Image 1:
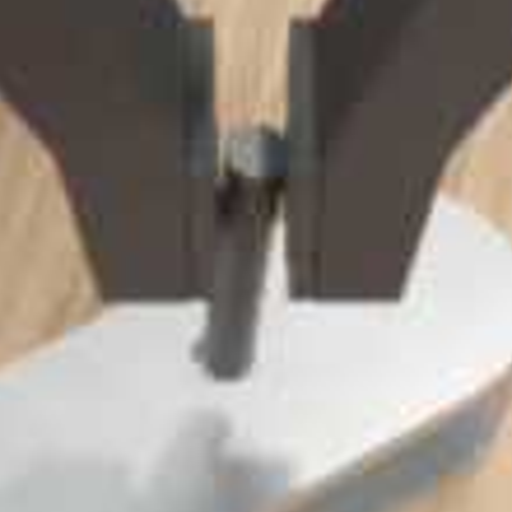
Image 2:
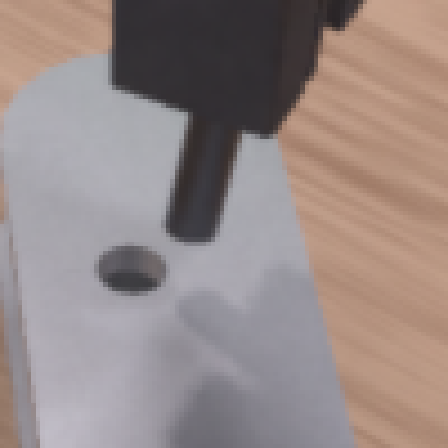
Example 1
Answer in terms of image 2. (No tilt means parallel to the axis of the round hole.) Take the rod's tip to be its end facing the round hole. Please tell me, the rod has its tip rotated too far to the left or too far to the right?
Too far to the left.
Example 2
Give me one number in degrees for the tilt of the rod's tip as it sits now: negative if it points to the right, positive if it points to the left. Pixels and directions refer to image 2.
+5.5°
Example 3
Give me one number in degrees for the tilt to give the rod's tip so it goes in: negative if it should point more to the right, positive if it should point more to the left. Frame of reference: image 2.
-5.5°
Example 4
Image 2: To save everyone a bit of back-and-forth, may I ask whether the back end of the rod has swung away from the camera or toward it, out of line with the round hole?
Away
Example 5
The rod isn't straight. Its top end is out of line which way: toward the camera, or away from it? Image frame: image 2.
away
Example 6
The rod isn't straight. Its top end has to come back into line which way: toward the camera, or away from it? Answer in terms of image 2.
toward
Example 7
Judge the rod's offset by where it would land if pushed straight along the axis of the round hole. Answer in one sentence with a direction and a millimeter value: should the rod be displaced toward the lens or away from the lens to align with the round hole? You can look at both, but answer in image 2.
It should be displaced 2 mm away from the lens.
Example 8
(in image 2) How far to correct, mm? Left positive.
5 mm
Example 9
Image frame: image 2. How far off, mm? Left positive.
-5 mm
